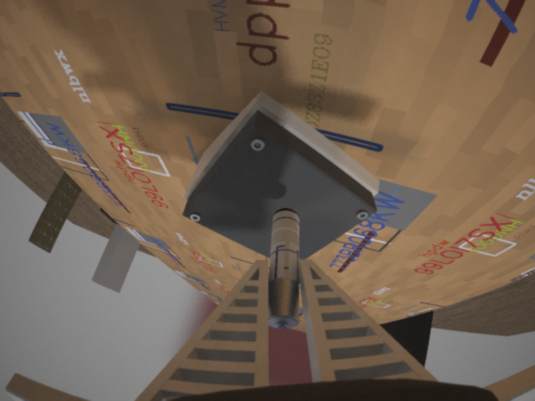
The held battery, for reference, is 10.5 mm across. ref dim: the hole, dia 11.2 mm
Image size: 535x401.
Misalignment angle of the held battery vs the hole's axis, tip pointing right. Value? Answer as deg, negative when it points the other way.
0
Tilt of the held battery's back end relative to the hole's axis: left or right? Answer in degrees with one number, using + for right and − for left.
0
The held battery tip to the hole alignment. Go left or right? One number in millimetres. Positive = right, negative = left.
-0.2
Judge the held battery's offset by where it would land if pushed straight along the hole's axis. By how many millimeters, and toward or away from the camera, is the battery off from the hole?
16.2 mm toward the camera.
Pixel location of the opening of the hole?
(285, 218)
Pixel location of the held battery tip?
(286, 219)
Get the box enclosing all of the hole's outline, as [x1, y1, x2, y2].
[273, 209, 297, 225]
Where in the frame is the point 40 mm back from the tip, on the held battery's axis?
(282, 311)
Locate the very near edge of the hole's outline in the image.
(285, 209)
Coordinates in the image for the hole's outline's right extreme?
(297, 218)
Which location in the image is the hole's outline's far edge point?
(285, 225)
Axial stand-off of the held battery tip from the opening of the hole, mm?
15.4 mm
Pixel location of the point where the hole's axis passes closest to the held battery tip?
(285, 243)
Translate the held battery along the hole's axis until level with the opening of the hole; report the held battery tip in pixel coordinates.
(286, 193)
